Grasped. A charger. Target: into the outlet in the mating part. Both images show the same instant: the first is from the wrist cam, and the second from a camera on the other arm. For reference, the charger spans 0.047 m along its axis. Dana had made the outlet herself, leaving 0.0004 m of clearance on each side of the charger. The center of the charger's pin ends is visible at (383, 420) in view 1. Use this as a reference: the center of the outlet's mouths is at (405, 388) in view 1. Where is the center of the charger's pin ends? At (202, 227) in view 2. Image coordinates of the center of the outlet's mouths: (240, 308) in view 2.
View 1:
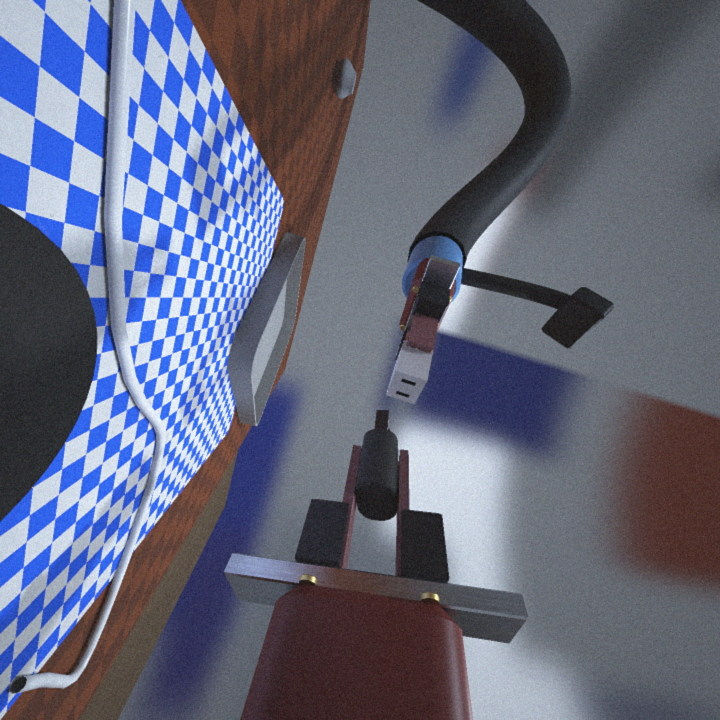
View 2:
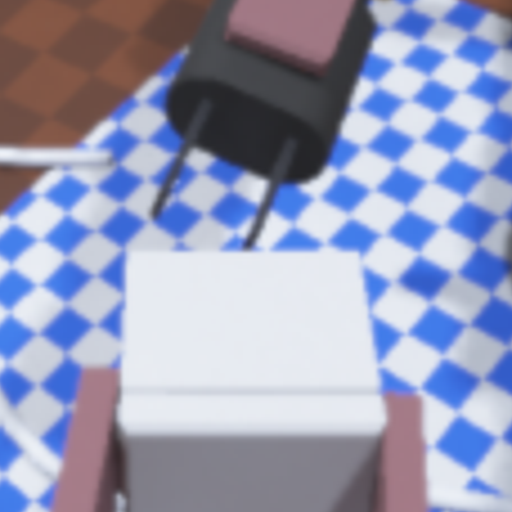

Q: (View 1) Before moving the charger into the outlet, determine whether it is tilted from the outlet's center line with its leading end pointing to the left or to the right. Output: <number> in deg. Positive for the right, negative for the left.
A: -8
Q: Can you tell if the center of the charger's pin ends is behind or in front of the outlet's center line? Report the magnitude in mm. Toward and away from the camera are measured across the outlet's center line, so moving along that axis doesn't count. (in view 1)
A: Behind, 3.3 mm
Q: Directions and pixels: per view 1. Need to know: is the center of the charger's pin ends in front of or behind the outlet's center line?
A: Behind
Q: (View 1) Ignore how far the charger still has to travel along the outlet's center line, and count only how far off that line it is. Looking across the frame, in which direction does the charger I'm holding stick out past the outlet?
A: To the left.
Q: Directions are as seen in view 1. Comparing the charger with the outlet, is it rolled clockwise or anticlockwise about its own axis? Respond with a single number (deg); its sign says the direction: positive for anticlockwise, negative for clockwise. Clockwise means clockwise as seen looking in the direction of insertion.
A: 17
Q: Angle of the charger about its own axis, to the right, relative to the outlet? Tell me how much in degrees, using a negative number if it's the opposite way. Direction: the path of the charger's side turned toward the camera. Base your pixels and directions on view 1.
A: -17
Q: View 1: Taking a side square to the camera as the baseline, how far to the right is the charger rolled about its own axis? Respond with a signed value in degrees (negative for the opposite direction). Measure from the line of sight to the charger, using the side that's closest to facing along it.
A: -7
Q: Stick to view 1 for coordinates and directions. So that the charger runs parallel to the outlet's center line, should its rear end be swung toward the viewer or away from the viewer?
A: Away
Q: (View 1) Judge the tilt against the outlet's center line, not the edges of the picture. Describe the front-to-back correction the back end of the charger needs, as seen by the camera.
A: Leaning away from the camera
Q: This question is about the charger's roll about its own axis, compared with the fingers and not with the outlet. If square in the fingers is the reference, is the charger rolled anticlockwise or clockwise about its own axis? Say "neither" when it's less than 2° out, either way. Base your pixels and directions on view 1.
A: Anticlockwise
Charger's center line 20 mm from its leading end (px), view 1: (380, 449)
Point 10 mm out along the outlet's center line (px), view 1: (401, 403)
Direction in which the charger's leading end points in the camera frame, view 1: [0.13, -0.52, 0.84]
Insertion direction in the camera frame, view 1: [0.29, -0.73, 0.61]
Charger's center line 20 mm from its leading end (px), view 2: (248, 124)
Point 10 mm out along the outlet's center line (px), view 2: (237, 247)
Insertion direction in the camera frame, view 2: [-0.01, 0.54, -0.84]
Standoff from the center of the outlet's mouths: 20.9 mm
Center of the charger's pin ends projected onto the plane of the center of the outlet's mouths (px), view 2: (205, 349)
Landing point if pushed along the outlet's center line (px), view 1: (392, 388)
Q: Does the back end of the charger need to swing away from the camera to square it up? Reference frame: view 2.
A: Yes
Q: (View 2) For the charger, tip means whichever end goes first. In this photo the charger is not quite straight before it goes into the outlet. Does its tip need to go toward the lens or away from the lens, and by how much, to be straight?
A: Toward the lens, 6°
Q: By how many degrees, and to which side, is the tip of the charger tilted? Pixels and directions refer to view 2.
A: 20° to the left
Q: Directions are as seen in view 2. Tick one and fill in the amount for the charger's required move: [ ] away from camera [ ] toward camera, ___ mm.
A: Toward camera, 6.5 mm
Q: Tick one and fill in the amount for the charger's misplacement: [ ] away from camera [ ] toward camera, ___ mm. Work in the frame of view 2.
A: Away from camera, 6.5 mm
